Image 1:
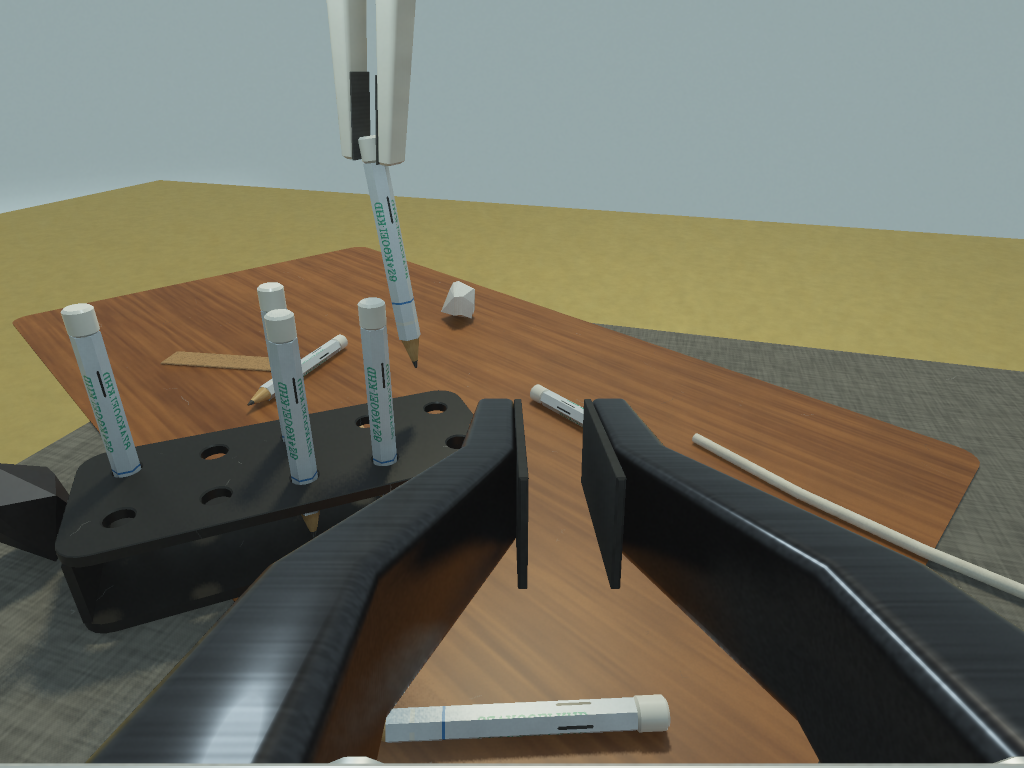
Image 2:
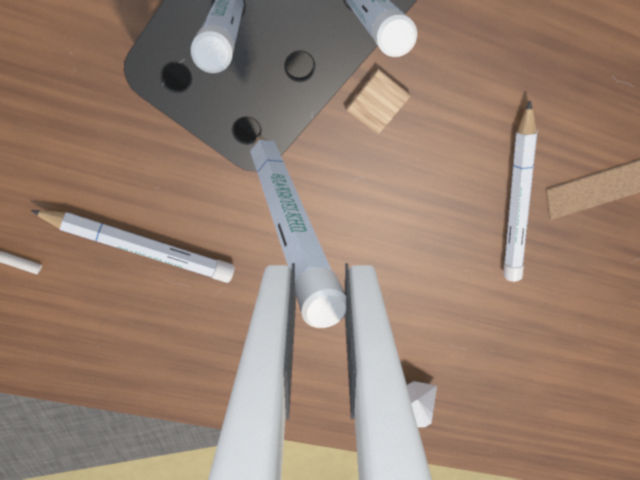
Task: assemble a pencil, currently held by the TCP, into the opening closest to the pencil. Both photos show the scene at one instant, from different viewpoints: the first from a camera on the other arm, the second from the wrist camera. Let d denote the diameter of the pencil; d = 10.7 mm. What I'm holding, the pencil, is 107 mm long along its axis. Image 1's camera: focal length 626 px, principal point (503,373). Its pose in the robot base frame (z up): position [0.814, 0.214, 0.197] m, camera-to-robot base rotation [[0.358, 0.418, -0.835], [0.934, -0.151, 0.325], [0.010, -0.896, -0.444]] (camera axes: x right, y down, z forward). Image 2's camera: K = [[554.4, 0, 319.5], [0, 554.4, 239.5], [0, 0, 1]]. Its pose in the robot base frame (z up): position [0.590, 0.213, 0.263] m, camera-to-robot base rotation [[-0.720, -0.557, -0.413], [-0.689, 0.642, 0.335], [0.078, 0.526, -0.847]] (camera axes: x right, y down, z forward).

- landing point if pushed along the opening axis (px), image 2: (259,115)
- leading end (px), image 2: (258,136)
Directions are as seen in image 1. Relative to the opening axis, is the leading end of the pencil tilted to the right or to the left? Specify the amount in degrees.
7.4 degrees right
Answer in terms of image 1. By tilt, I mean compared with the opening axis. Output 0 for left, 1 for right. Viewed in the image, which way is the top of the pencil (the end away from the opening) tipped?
0
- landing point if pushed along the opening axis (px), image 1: (418,410)
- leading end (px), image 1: (416,367)
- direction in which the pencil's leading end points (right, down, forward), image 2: [-0.23, -0.51, 0.83]
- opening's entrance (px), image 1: (435,407)
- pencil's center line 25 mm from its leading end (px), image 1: (406,319)
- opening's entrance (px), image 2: (246,130)
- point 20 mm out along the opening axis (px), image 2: (244,149)
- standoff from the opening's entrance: 24.4 mm
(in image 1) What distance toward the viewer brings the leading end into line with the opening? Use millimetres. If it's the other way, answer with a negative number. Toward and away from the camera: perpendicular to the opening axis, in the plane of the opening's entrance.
-2.4
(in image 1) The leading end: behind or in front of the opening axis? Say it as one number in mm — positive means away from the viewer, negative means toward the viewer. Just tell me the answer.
-2.4
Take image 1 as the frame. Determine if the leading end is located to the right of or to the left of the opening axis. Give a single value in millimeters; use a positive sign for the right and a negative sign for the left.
-8.6
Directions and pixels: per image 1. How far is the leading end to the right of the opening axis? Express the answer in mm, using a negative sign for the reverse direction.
-8.6
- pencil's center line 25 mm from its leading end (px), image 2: (268,162)
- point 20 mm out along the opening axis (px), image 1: (433,372)
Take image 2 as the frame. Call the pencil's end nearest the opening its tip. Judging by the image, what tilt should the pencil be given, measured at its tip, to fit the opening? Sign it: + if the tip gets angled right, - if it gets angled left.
8.7°
